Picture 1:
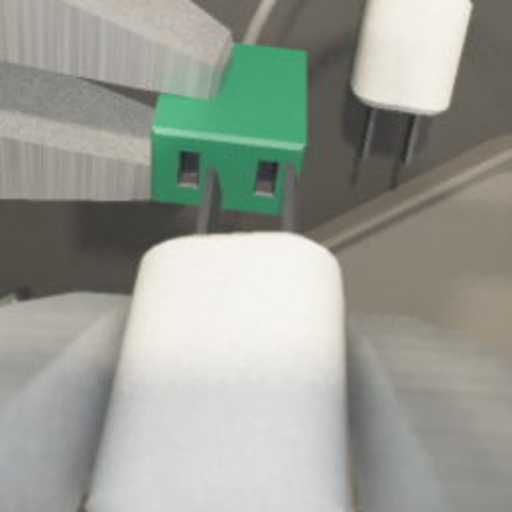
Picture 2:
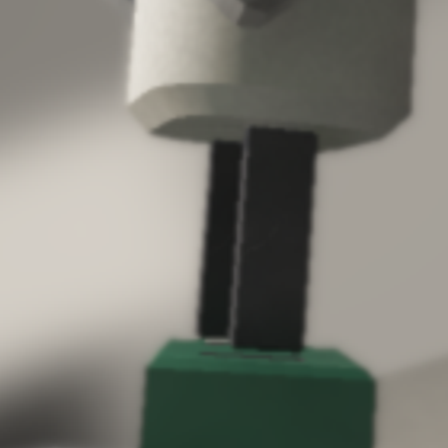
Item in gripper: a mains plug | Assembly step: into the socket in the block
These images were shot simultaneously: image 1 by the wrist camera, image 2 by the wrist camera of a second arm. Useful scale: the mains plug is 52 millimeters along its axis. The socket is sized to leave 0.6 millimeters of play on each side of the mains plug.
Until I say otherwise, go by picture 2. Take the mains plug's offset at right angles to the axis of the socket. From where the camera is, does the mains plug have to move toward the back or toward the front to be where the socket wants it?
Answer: front
